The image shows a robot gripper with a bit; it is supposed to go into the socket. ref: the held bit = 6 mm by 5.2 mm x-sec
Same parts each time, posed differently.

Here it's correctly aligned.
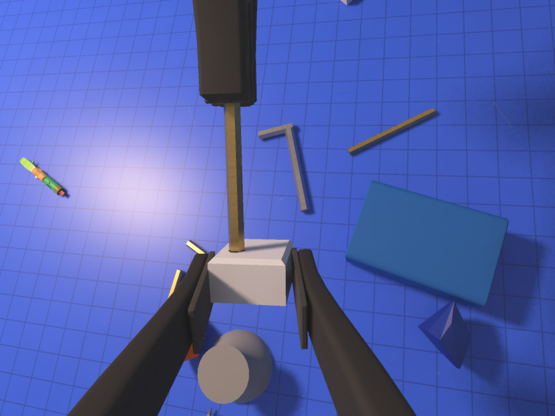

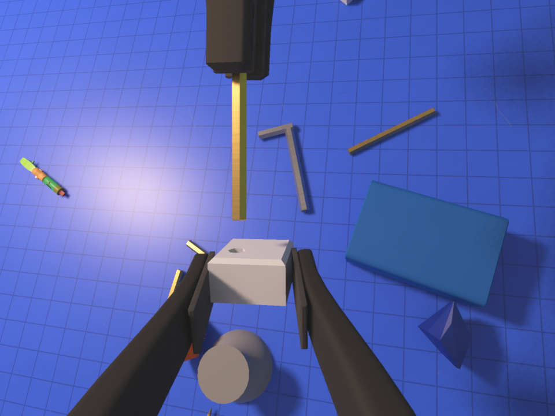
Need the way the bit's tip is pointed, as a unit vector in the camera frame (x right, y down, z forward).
[0.00, 1.00, 0.04]
